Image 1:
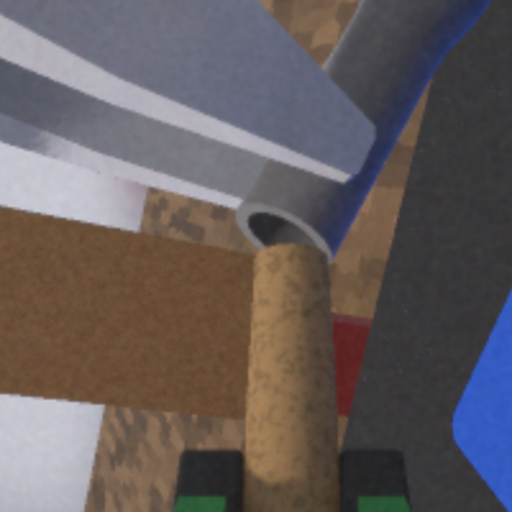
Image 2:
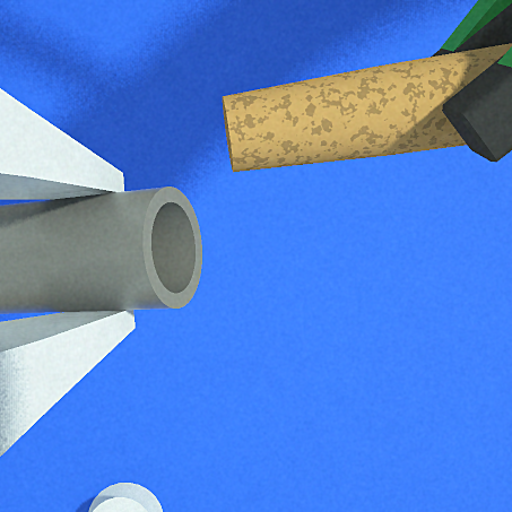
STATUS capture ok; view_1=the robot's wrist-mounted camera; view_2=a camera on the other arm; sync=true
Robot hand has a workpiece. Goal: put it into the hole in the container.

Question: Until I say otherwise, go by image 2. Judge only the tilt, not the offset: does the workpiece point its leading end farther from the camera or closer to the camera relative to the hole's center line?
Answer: closer
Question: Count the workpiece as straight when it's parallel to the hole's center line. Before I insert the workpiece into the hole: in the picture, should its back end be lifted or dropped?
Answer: Dropped
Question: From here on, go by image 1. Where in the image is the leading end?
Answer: (291, 258)
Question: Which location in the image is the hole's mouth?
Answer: (283, 238)
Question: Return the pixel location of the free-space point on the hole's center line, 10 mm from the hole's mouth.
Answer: (254, 288)
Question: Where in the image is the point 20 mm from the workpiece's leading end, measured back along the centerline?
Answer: (291, 396)
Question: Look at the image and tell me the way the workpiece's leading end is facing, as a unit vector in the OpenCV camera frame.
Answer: [0.00, -0.95, 0.31]
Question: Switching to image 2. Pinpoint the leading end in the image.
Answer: (227, 134)
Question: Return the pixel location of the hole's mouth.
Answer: (174, 247)
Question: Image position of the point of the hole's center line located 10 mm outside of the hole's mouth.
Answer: (238, 243)
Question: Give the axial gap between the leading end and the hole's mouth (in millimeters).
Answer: 9
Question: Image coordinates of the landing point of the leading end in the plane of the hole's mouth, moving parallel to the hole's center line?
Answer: (169, 142)
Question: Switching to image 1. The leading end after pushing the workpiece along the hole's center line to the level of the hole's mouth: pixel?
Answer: (319, 208)
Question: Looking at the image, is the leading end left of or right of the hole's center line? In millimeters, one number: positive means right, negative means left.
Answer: 3
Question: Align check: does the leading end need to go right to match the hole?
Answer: no
